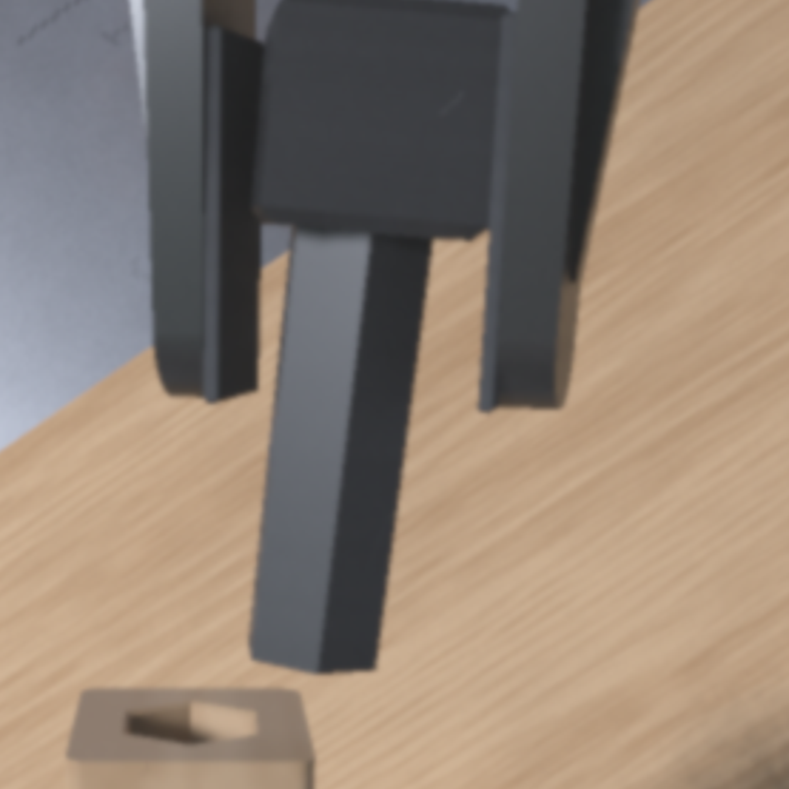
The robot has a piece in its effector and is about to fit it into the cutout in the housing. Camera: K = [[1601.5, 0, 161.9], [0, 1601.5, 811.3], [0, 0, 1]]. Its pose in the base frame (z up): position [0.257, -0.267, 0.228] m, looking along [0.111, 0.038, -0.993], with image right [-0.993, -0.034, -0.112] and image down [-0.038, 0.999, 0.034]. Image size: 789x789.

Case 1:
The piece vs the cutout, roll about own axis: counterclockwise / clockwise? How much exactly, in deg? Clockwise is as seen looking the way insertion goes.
1° counterclockwise
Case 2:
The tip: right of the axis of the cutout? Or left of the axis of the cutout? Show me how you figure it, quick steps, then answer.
Tip at (310, 656), cutout at (190, 722)
Gap along the axis ≈ 5.2 mm
Pushed straight in, it lands at (308, 724)
Its miss has a component of 118.4 px right
Scale that way ≈ 13.32 px/mm
Offset = 118.4 / 13.32 = 8.9 mm
Answer: right
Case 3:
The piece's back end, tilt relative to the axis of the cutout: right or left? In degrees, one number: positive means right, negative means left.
+5
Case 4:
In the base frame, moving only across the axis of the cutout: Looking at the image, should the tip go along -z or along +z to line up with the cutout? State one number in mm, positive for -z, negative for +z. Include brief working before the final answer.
Move right ≈ -8.9 mm, along [-1.00, -0.02, -0.06]
Move farther from the camera ≈ 0.1 mm, along [0.06, -0.31, -0.95]
z: -8.9 × -0.06 + 0.1 × -0.95 = 0.4 mm
Answer: -0.4
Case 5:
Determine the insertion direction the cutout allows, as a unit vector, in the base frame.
[0.00, 0.95, -0.31]
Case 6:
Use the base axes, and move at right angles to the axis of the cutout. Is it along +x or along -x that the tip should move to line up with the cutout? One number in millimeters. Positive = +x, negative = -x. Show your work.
Move right ≈ -8.9 mm, along [-1.00, -0.02, -0.06]
Move farther from the camera ≈ 0.1 mm, along [0.06, -0.31, -0.95]
x: -8.9 × -1.0 + 0.1 × 0.06 = 8.9 mm
Answer: +8.9
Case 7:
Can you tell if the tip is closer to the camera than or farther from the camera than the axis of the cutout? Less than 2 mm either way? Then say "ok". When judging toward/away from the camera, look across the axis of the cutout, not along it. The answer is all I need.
ok
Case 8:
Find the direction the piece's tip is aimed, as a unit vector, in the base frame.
[0.09, 0.95, -0.30]
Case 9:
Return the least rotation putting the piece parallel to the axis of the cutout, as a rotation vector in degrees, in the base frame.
[0, 2, 5]
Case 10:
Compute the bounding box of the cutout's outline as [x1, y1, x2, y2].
[127, 703, 253, 742]
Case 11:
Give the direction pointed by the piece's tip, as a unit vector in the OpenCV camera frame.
[-0.08, 0.94, 0.34]
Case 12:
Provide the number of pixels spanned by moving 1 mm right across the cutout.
13.3
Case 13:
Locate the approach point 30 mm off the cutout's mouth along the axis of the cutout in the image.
(192, 305)
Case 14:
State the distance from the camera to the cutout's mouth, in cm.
12.1 cm
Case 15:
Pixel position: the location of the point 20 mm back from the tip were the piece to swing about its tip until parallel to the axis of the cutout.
(319, 377)
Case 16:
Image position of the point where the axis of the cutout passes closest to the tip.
(190, 654)
